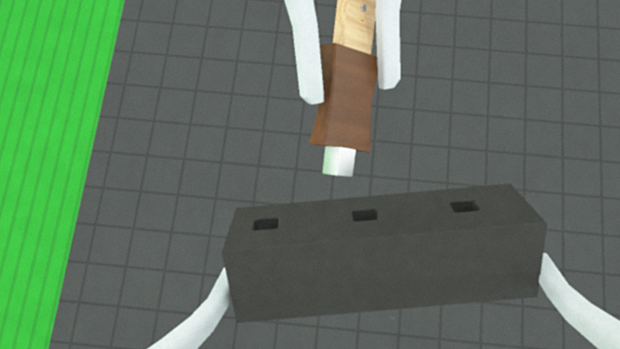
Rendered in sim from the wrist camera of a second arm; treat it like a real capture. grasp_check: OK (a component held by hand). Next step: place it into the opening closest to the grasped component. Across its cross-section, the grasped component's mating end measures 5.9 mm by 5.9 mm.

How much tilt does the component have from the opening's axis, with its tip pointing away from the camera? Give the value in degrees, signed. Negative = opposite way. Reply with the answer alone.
-22
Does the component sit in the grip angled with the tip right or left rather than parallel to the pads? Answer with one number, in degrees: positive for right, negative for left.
-20
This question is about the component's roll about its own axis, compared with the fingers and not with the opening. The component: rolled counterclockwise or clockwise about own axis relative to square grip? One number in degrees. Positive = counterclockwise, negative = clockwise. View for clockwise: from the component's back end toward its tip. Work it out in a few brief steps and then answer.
Across its tip, its midline runs from [328, 174] to [345, 176]
Square in the fingers, that would run from [327, 174] to [347, 176]
So it's rolled about 15° counterclockwise
=> 15
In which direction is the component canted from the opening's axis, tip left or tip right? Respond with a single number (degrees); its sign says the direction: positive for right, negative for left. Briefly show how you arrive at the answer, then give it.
Tip at [337, 175]
30 mm back along its center line: [350, 58]
If it were straight, that would be at [327, 56]
The difference has a component of 23.0 px right
At about 4.07 px/mm, that's 23.0 / 4.07 = 5.7 mm
Its back end leans asin(5.7 / 30) = 11° that way, so its tip points left
=> -11
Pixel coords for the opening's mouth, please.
[364, 214]
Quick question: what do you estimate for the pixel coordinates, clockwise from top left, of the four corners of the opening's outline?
[351, 210], [375, 208], [378, 219], [353, 221]
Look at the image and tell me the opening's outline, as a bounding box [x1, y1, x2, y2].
[351, 208, 378, 221]
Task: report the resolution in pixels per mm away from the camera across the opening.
1.6
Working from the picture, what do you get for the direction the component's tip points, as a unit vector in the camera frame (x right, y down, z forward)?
[-0.11, 0.99, 0.10]
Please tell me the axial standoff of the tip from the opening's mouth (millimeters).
12.3
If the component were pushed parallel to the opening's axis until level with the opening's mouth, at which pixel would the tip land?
[340, 217]
